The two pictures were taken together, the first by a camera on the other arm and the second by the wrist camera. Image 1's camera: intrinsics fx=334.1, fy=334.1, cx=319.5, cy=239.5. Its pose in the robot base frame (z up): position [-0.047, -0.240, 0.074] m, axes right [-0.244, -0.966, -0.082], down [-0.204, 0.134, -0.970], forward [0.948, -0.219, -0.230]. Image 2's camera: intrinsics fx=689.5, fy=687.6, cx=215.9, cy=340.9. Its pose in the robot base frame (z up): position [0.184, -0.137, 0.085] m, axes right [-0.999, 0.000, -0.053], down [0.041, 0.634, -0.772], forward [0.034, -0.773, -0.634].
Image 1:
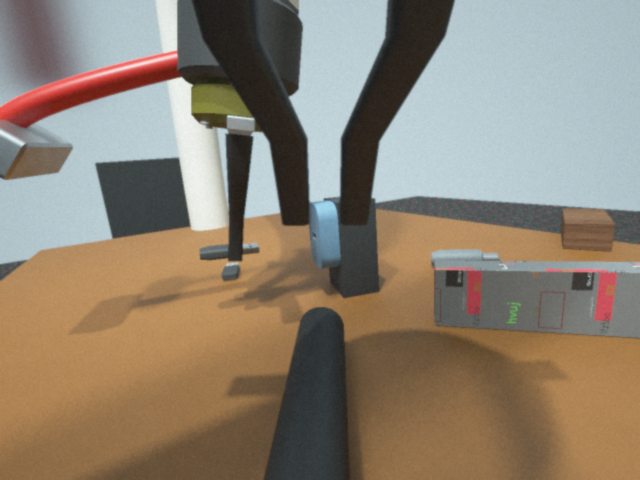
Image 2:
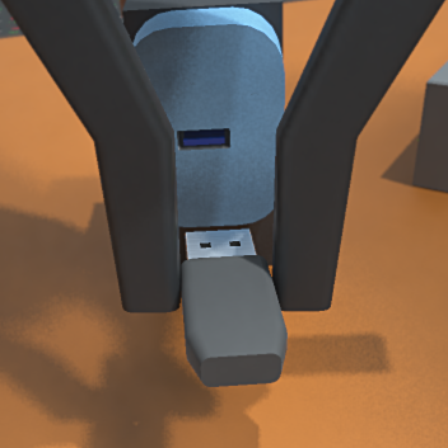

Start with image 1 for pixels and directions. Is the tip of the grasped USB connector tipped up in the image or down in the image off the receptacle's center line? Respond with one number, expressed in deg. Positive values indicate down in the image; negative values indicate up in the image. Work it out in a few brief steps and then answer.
Tip at (258, 247)
30 mm back along its center line: (214, 252)
If it were straight, that would be at (214, 253)
The difference has a component of 1.4 px up in the image
At about 1.46 px/mm, that's 1.4 / 1.46 = 1.0 mm
Its rear end leans asin(1.0 / 30) = 2° that way, so its tip points down in the image
Answer: 2
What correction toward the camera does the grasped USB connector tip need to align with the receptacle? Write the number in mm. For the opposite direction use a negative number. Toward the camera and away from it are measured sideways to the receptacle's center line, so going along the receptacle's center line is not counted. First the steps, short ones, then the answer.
Image 1: tip at (258, 247), receptacle at (314, 236)
Image 2: tip at (217, 240), receptacle at (203, 139)
Let g be the gap along the axis, d the offset away from image 1's camera, and s the offset downward in image 1
s ≈ 2.8 mm
In image 1 it looks 40.5 mm out along the axis: 0.98 g + 0.2 d = 40.5
In image 2 it looks 3.3 mm across the axis (right is positive): -0.95 d + 0.32 s = 3.3
Solving: g = 41.8 mm, d = -2.5 mm
Answer: -2.5
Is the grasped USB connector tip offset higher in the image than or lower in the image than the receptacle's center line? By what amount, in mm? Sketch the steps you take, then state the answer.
Tip at (258, 247), receptacle at (314, 236)
Gap along the axis ≈ 41.9 mm
Pushed straight in, it lands at (315, 239)
Its miss has a component of 3.8 px down in the image
Scale that way ≈ 1.35 px/mm
Offset = 3.8 / 1.35 = 2.8 mm
Answer: 2.8 mm lower
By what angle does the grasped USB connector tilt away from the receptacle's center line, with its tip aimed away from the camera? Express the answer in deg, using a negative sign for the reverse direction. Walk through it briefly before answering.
If it were straight, the grasped USB connector would be seen about 88° from end-on
It's seen about 82° from end-on
Its rear end leans 88 - 82 = 6° toward the camera, so its tip points away from the camera
Answer: 6
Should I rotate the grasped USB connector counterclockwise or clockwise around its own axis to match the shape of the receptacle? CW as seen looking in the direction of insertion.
Counterclockwise
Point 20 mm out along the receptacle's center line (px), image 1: (287, 239)
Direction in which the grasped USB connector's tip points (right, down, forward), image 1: [0.94, -0.10, 0.31]
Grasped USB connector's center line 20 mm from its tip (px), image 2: (228, 298)
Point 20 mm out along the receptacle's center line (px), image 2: (202, 178)
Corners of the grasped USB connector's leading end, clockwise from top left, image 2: (185, 231), (249, 228), (249, 249), (186, 253)
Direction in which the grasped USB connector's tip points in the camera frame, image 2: [-0.08, -0.59, 0.81]
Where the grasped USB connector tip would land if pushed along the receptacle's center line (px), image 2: (217, 147)
